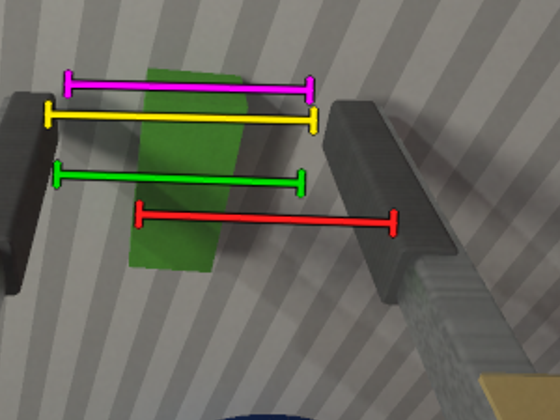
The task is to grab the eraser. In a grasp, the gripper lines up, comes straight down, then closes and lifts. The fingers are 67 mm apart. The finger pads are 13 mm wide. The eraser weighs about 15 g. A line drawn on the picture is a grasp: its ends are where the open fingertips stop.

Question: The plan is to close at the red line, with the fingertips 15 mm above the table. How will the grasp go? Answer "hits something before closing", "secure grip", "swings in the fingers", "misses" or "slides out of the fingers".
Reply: misses
